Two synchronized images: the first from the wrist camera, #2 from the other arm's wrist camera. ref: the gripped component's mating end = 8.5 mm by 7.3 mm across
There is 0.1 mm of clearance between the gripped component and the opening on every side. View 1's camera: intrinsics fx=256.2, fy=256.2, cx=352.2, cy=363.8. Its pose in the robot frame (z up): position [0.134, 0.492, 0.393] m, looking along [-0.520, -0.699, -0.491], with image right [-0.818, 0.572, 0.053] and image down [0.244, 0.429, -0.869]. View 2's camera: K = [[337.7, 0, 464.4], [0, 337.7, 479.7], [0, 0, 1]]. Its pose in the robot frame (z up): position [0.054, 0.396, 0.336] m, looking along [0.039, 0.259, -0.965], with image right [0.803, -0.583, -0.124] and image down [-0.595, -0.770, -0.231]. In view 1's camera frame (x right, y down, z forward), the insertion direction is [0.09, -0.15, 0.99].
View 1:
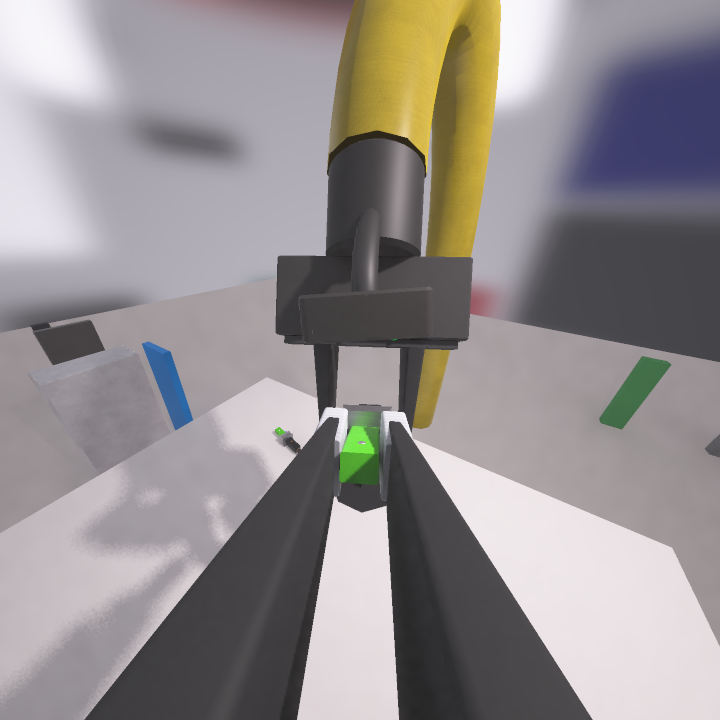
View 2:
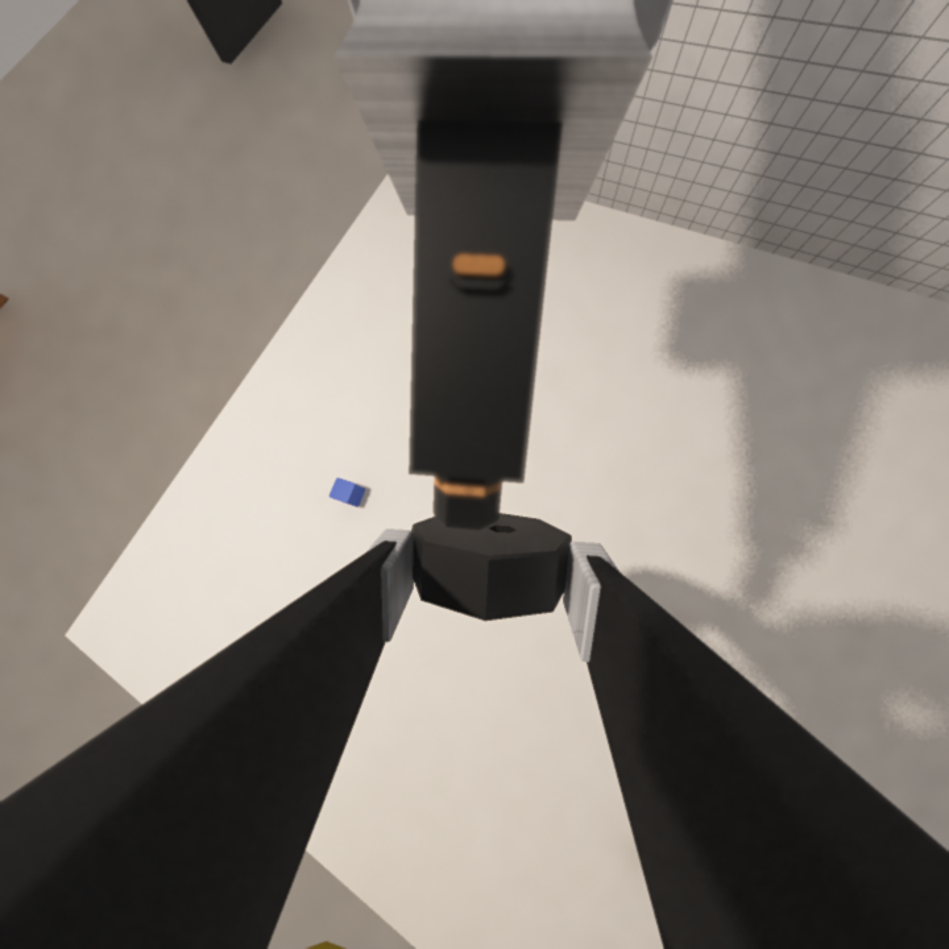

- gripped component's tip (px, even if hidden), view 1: (370, 410)
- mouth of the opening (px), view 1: (357, 482)
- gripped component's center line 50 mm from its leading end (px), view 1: (365, 438)
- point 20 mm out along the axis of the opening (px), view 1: (355, 501)
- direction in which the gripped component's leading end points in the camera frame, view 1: [0.11, -0.04, 0.99]
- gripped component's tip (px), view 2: (465, 518)
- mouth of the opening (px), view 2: (502, 529)
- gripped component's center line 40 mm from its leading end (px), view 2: (491, 136)
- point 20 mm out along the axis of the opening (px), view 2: (506, 463)
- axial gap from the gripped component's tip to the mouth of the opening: 17.2 mm
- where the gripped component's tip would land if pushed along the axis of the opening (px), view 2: (459, 643)
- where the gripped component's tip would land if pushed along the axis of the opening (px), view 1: (370, 402)

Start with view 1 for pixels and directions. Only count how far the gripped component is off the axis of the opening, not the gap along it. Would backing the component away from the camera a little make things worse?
No

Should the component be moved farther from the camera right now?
Yes

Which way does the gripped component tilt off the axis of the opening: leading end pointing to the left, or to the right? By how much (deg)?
right, 2 degrees

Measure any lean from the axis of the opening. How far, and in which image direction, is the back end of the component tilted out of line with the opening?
2° to the left

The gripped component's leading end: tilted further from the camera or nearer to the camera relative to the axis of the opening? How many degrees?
further, 6 degrees

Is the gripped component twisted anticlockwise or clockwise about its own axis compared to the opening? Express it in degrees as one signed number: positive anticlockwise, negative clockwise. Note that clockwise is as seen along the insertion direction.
1
